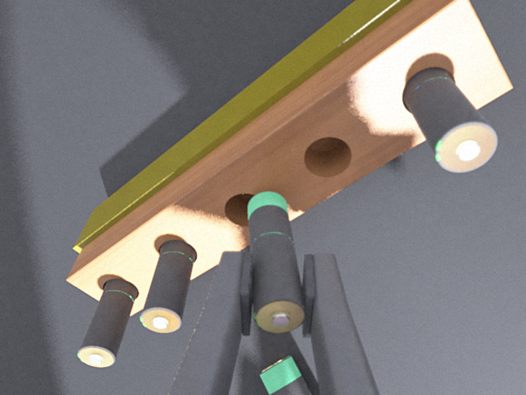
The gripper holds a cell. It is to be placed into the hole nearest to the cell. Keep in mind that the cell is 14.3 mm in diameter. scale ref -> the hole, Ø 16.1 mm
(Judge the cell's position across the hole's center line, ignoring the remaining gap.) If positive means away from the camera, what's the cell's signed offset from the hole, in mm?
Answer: -4 mm
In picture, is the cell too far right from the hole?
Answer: Yes
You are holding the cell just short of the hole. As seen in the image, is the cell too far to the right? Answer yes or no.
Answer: Yes
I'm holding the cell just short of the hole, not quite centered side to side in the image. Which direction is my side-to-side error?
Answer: Rightward.
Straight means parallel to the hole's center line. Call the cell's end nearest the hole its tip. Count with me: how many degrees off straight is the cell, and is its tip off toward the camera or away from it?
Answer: 2.6 degrees, away from the camera.
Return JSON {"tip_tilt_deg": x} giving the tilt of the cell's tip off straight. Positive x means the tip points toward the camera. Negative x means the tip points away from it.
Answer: {"tip_tilt_deg": -2.6}
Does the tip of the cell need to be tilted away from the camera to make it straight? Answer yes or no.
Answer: no
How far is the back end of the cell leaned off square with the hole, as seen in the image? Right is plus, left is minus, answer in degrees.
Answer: 4.9°
